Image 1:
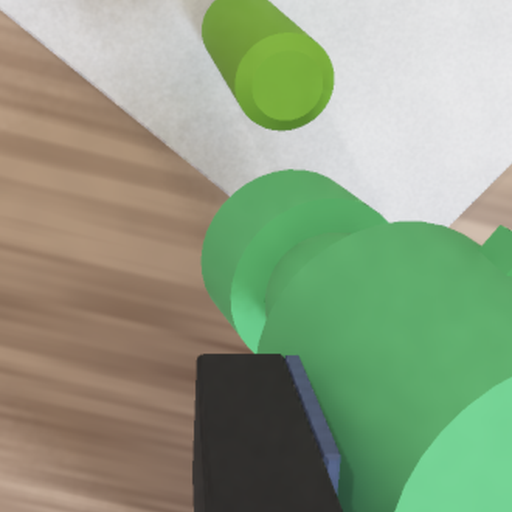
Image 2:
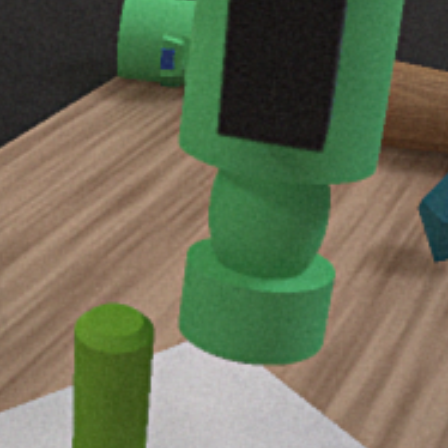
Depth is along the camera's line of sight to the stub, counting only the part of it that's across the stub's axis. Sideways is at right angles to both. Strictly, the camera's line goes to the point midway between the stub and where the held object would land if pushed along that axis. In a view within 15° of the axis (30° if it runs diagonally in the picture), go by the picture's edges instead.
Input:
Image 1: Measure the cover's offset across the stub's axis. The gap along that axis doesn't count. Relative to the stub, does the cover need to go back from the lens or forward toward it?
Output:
Forward toward the lens, 19.4 mm.
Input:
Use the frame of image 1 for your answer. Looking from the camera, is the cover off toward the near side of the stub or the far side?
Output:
Far side
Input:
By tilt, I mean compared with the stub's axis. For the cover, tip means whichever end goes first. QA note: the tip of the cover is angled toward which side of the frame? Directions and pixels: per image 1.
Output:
Left
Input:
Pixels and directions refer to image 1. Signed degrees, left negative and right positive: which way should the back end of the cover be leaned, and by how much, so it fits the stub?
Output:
-9.6°
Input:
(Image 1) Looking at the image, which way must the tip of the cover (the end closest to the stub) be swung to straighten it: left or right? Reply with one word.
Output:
right
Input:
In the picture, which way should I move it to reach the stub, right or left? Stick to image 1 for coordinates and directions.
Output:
right
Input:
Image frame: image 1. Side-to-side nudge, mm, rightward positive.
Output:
12.2 mm
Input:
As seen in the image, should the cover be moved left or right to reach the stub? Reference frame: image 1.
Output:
Right
